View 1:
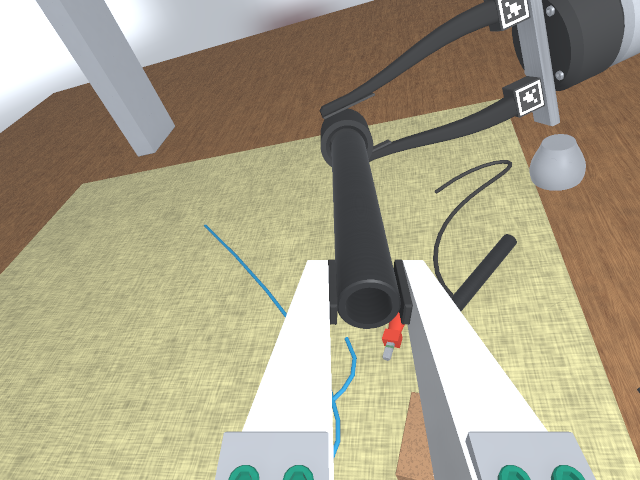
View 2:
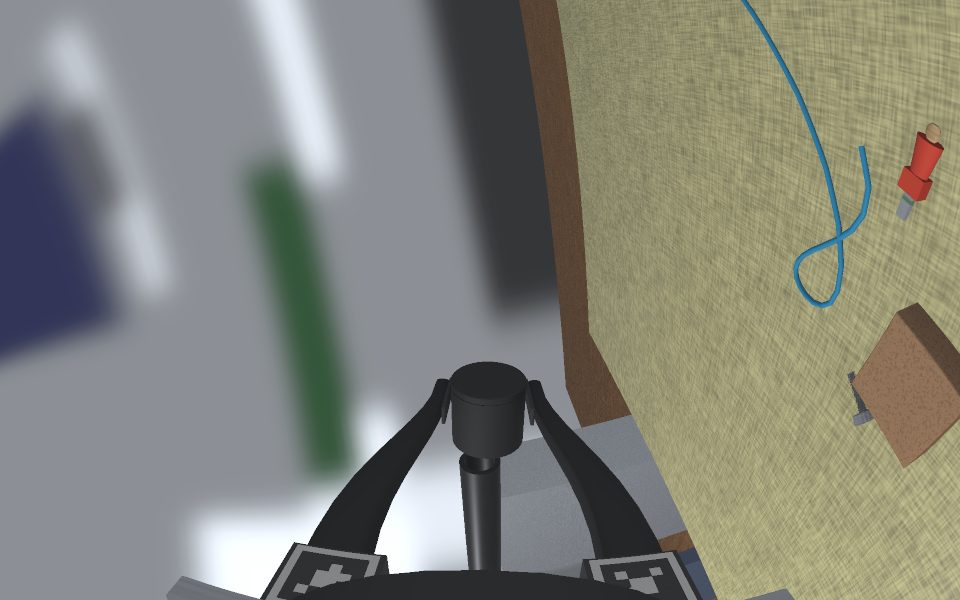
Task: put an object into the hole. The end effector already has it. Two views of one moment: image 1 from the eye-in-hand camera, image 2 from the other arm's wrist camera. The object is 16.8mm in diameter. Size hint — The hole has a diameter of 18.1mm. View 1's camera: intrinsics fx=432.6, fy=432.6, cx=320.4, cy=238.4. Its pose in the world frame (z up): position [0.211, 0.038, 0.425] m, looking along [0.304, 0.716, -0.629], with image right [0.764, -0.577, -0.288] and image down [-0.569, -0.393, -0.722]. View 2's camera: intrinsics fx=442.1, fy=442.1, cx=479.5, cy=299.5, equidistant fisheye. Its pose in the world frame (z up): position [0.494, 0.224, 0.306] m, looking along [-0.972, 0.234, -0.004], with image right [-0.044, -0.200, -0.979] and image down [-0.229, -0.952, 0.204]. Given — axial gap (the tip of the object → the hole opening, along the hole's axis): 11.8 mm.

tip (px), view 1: x=348, y=147
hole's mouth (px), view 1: x=346, y=146
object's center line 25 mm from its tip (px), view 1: x=350, y=166
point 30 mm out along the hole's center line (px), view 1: x=350, y=165
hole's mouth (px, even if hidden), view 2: x=487, y=436
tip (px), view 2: x=479, y=460
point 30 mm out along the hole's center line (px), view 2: x=486, y=490
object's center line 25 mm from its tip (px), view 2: x=481, y=501
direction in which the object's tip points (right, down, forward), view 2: [-0.03, -0.93, -0.36]
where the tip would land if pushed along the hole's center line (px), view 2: x=480, y=438
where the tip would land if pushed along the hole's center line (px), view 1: x=347, y=140
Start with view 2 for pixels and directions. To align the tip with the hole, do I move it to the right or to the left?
right
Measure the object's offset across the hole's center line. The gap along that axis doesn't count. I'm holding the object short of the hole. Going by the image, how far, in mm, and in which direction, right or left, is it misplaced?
3.0 mm, left
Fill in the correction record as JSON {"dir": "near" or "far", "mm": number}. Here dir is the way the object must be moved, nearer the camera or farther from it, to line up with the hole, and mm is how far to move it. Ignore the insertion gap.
{"dir": "far", "mm": 1.2}
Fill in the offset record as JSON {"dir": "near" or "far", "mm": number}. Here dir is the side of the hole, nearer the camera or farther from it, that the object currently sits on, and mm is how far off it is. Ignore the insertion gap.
{"dir": "near", "mm": 1.2}
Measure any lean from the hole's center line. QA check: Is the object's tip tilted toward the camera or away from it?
The tip is tilted 2° toward the camera.
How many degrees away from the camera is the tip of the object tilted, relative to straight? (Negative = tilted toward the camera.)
-2°
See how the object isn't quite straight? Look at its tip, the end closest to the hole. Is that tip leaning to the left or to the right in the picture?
Left
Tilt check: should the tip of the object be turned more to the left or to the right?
right
